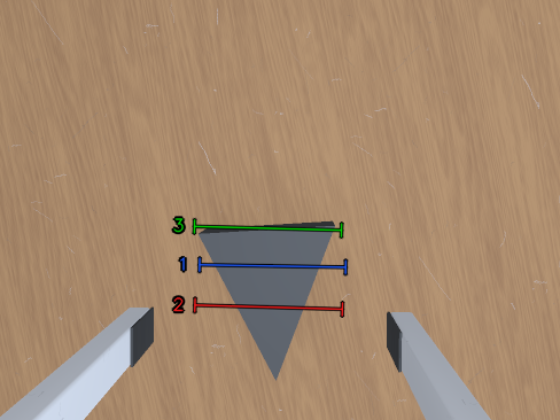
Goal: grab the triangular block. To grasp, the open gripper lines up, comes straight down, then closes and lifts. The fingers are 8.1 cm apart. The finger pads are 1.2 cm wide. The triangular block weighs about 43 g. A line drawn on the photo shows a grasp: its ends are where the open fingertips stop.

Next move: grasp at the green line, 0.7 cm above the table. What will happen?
It's held firmly, and lifts cleanly.
